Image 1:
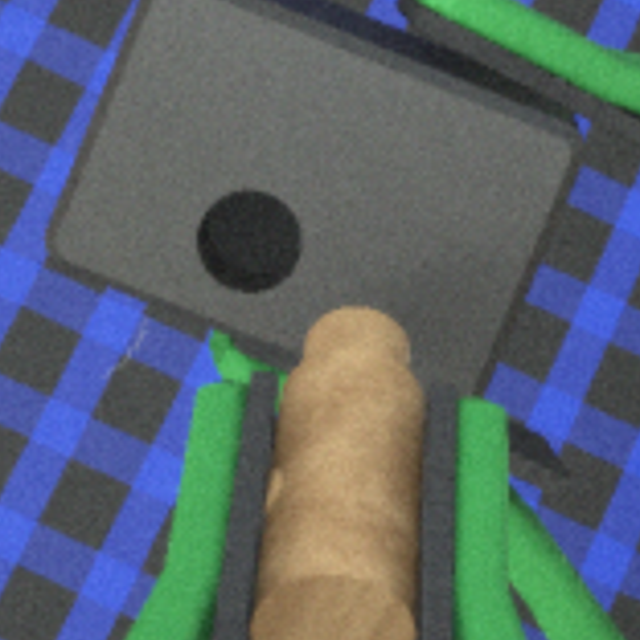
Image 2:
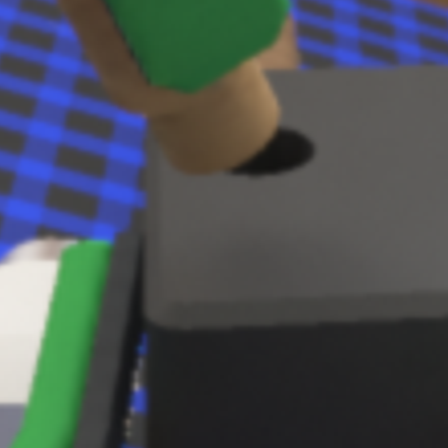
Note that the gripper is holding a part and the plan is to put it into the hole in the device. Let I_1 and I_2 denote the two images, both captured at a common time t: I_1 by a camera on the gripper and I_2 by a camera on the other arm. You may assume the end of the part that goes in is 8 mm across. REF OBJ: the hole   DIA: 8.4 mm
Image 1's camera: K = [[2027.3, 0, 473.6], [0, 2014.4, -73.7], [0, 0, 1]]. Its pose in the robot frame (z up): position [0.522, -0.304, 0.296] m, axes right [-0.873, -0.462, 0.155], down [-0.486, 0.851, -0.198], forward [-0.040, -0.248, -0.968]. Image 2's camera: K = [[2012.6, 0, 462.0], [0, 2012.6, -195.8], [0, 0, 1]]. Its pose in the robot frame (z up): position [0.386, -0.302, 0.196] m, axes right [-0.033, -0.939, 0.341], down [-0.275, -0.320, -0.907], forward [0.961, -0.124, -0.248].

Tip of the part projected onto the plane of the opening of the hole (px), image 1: [361, 323]
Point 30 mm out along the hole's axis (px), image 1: [200, 348]
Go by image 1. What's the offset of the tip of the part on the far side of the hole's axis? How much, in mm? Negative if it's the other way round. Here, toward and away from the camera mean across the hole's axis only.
3.7
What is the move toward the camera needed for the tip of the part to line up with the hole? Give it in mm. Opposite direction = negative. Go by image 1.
3.7
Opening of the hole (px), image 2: [257, 150]
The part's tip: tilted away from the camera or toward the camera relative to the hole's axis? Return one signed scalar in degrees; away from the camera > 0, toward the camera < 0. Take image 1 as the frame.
-24
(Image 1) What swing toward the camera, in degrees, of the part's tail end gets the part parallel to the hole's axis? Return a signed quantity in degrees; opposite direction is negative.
24
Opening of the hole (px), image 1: [249, 241]
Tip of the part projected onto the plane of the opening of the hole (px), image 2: [224, 221]
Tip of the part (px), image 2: [224, 135]
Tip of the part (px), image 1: [357, 345]
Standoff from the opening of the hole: 6.3 mm
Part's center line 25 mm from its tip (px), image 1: [336, 600]
